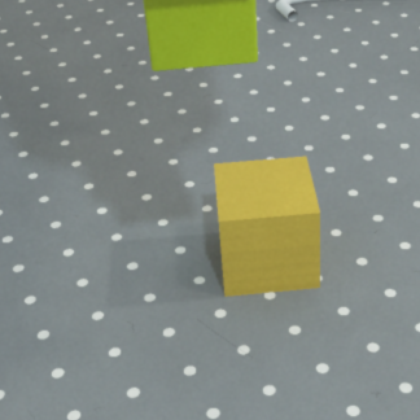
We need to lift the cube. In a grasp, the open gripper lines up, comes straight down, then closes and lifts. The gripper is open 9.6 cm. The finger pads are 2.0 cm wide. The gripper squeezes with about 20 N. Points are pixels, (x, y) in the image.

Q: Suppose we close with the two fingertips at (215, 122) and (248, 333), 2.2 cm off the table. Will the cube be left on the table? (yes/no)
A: no
